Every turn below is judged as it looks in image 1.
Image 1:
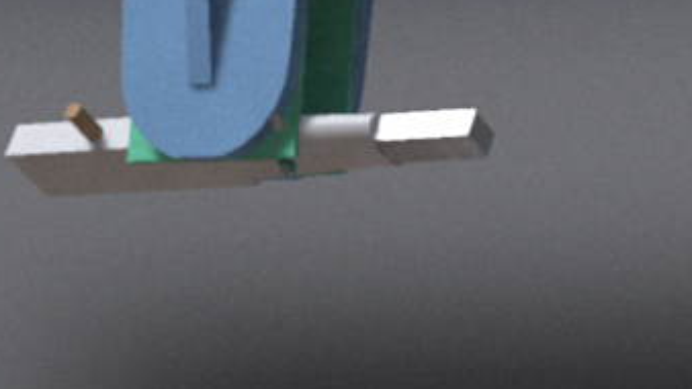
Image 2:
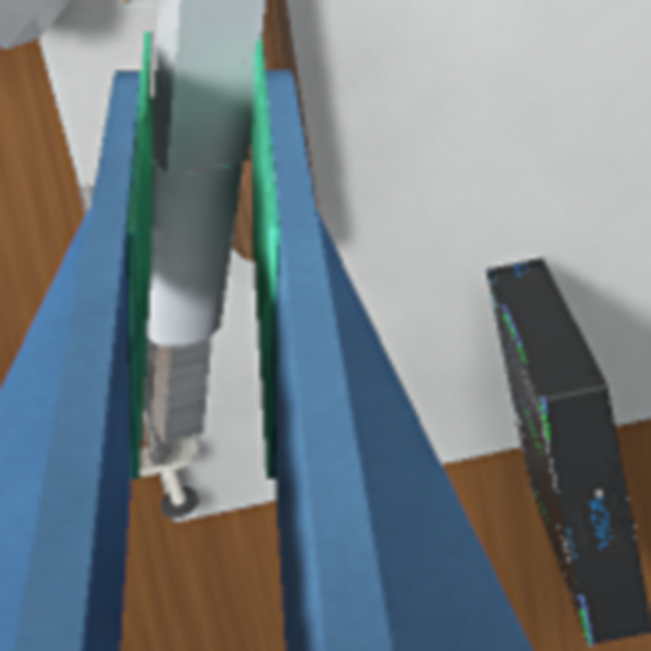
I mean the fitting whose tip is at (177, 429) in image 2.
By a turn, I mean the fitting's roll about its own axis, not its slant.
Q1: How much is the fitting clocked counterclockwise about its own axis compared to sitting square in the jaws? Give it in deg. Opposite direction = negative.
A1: -25

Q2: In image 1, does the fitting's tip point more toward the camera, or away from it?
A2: toward
